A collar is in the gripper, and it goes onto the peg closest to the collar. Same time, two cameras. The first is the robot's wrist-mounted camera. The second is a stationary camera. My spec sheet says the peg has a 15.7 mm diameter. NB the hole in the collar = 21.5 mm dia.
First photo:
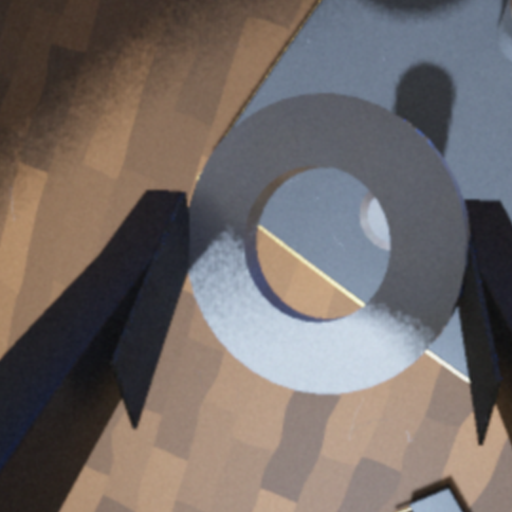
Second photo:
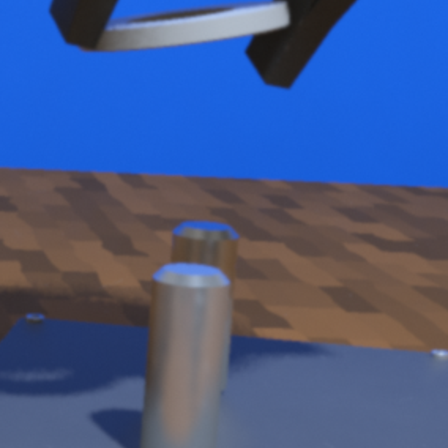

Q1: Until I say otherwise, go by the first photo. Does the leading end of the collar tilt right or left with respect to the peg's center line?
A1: right
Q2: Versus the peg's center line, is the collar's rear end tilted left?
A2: yes
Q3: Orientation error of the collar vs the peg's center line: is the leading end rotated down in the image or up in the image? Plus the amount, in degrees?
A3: down, 5 degrees
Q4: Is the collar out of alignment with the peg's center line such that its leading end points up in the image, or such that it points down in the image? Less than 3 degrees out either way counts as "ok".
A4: down
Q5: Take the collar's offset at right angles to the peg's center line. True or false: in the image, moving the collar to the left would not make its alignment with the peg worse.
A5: False
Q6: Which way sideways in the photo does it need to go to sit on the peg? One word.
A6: right
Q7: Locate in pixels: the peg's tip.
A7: x=395, y=215
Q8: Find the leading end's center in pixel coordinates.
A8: x=324, y=243
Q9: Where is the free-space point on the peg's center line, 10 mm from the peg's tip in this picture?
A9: x=391, y=219
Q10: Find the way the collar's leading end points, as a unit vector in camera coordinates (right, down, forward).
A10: [0.33, 0.08, 0.94]
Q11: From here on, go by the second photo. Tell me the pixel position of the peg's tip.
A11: x=191, y=269
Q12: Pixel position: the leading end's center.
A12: x=183, y=36
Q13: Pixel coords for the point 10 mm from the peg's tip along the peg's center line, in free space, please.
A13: x=195, y=220
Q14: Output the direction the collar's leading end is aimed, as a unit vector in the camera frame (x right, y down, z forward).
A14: [0.12, 0.97, 0.22]
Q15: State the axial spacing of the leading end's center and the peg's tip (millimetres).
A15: 46.7 mm
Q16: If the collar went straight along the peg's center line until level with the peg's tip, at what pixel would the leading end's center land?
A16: x=166, y=270
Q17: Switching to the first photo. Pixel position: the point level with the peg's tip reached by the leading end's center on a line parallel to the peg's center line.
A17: x=366, y=215
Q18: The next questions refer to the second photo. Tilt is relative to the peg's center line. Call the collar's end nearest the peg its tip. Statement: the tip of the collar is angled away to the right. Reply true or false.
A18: true
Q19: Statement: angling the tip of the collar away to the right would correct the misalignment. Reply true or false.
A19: false
